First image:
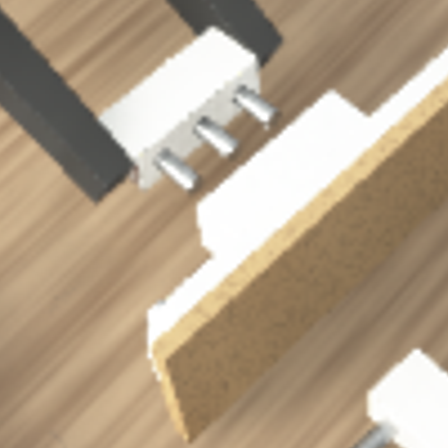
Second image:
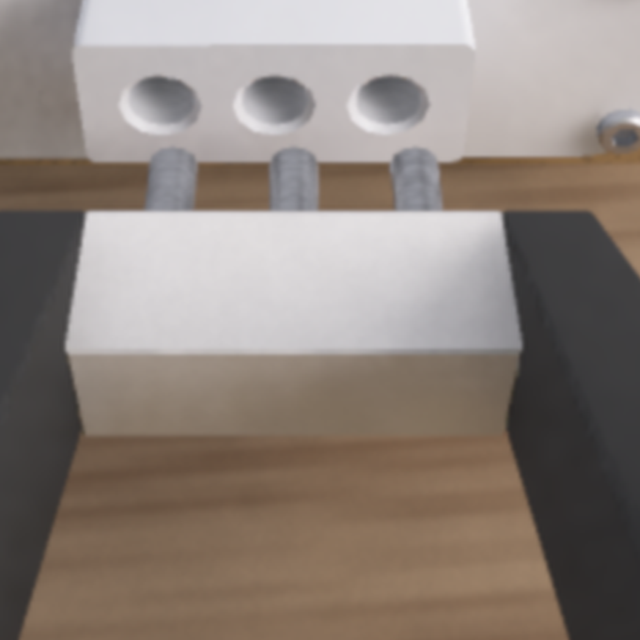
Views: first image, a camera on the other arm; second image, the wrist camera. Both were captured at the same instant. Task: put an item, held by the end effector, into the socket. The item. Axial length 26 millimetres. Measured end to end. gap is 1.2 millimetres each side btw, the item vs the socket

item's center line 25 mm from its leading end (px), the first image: [160, 93]

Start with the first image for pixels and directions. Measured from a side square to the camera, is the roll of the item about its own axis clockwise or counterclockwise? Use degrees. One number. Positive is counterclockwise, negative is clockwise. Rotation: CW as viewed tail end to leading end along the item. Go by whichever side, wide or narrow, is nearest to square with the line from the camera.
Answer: 24
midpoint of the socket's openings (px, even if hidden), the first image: [268, 168]
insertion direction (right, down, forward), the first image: [0.71, 0.59, -0.38]
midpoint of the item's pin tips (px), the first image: [235, 152]
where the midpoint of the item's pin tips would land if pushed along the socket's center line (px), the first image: [262, 173]

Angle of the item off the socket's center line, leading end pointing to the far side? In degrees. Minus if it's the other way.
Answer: -2

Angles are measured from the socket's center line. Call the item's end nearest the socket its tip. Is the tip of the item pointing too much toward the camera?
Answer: Yes
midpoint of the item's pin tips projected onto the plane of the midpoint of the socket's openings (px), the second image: [293, 105]
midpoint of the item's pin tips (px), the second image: [293, 163]
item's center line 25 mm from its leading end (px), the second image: [293, 387]

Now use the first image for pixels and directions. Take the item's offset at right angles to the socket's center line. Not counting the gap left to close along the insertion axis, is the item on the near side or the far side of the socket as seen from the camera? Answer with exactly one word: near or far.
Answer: near

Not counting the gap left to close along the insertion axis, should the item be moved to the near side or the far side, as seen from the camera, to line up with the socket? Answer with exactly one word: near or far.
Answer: far
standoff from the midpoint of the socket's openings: 8.2 mm
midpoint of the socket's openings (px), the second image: [274, 105]
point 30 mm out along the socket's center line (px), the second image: [271, 347]
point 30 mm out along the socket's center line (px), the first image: [175, 92]

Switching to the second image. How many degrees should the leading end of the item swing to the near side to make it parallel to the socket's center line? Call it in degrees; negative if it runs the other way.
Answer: -2
